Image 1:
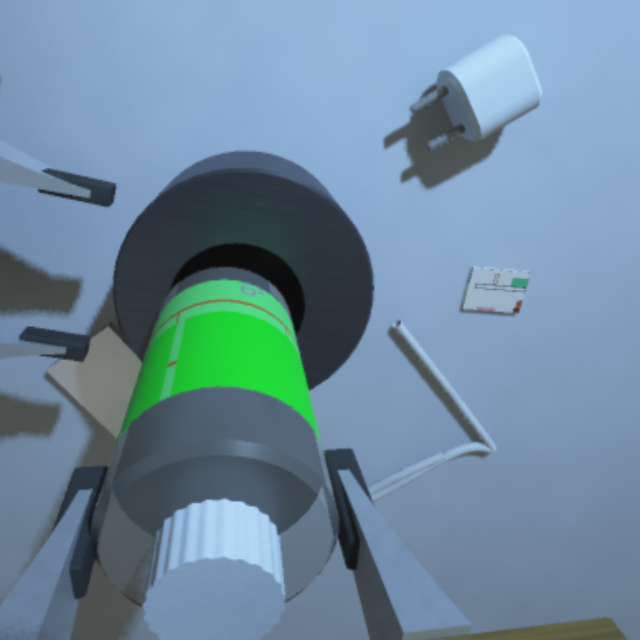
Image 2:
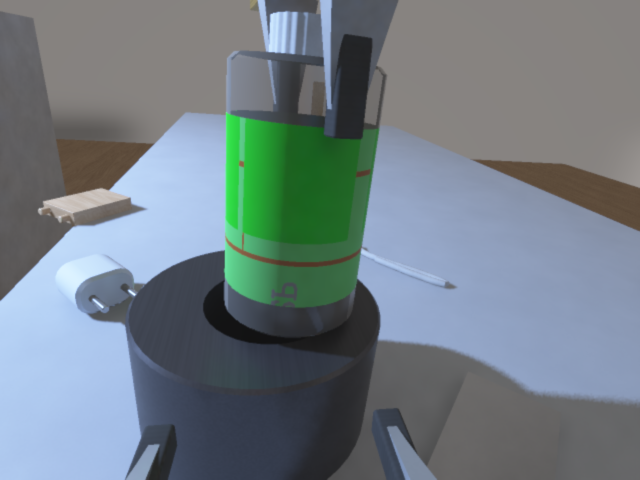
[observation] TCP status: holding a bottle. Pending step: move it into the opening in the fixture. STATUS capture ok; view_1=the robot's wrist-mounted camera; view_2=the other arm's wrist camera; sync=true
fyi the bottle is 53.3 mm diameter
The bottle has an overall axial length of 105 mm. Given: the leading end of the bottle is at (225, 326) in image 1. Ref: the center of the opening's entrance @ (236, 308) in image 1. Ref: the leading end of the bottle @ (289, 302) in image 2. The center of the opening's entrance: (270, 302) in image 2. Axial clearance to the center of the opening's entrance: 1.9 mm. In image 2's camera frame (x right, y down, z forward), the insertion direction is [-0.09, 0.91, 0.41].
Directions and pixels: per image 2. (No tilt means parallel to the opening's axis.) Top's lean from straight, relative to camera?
3° away from the camera.
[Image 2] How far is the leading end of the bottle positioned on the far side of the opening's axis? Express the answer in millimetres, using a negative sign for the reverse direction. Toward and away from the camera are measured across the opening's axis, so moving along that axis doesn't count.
-2.4
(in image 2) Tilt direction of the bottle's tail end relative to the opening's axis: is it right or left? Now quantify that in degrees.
1 deg right
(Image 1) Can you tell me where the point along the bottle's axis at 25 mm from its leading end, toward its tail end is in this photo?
(223, 361)
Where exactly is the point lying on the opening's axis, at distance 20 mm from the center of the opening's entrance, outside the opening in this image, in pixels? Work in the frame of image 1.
(234, 332)
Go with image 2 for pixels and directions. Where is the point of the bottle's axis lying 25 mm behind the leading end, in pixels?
(293, 247)
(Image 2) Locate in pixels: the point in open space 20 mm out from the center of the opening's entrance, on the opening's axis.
(271, 260)
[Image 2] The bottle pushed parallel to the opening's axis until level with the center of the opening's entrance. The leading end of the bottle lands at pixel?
(289, 306)
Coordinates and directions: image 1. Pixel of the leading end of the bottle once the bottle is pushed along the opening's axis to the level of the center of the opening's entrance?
(225, 324)
